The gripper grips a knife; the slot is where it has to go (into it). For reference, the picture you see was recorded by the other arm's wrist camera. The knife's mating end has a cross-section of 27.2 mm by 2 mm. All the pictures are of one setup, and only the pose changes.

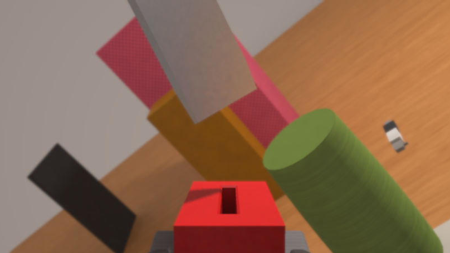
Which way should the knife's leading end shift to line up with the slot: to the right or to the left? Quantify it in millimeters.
0 mm

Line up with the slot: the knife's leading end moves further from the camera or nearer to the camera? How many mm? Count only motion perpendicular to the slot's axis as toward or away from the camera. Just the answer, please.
7 mm nearer

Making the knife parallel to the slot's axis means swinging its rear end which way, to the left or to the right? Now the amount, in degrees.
27° right
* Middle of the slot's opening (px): (228, 197)
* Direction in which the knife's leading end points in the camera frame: [0.45, 0.88, 0.13]
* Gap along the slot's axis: 21 mm

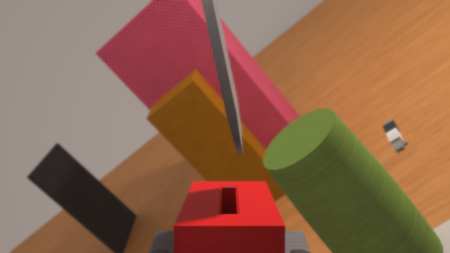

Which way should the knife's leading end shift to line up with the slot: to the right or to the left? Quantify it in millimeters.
3 mm left

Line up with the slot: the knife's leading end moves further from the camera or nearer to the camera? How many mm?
2 mm nearer

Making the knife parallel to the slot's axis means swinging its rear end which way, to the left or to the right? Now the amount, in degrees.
12° right
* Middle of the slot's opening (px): (228, 197)
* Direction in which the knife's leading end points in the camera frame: [0.21, 0.95, 0.22]
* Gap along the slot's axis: 13 mm

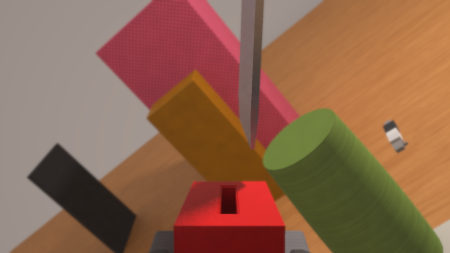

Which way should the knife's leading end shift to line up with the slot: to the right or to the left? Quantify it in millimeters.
4 mm left

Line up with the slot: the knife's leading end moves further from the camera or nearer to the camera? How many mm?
29 mm nearer

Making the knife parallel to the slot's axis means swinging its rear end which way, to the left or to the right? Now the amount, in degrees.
2° left
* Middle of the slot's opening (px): (228, 197)
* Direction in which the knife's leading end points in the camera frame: [-0.02, 0.93, 0.36]
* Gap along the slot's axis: 13 mm

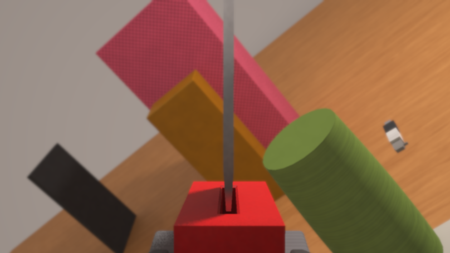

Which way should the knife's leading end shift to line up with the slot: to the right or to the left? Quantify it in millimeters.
0 mm

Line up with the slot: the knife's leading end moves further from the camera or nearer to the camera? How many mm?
0 mm

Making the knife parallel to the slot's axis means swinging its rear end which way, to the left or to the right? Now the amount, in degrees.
0°
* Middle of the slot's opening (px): (228, 197)
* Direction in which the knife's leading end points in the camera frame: [0.00, 0.99, 0.11]
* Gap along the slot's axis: 0 mm

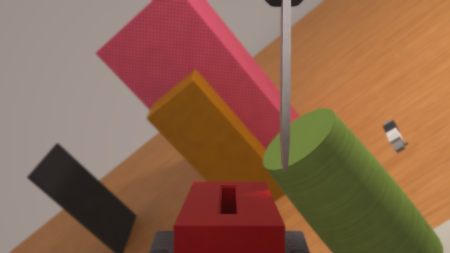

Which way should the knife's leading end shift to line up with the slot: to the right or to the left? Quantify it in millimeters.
14 mm left

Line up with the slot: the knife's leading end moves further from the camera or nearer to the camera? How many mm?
28 mm nearer
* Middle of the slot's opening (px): (228, 197)
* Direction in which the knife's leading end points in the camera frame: [0.00, 1.00, 0.03]
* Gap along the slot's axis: 3 mm

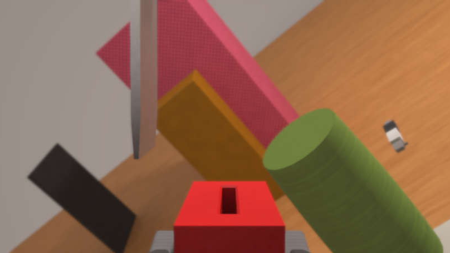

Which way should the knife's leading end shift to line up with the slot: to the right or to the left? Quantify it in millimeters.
19 mm right

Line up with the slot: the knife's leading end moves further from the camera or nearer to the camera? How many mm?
7 mm nearer

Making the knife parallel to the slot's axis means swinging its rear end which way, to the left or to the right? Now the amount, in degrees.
1° left
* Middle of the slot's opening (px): (228, 197)
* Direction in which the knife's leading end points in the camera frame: [-0.02, 0.99, 0.11]
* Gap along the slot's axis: 10 mm

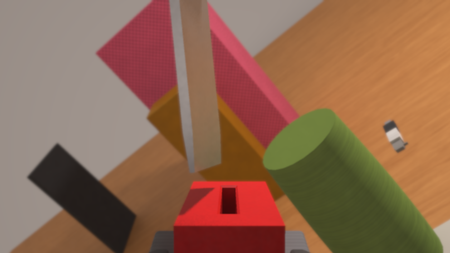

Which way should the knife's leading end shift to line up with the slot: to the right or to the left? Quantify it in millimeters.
5 mm right

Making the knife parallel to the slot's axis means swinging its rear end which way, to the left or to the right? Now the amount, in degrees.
6° right
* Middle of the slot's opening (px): (228, 197)
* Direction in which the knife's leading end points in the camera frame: [0.10, 0.99, 0.02]
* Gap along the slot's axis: 7 mm

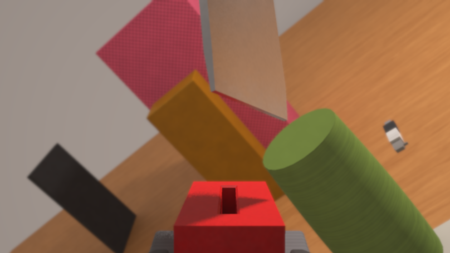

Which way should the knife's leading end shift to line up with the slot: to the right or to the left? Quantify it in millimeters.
5 mm left

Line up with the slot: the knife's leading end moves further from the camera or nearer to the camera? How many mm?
8 mm further

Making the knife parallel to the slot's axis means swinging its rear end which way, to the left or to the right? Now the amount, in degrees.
6° right
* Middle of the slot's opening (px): (228, 197)
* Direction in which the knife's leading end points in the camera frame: [0.10, 0.96, -0.25]
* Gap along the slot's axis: 20 mm
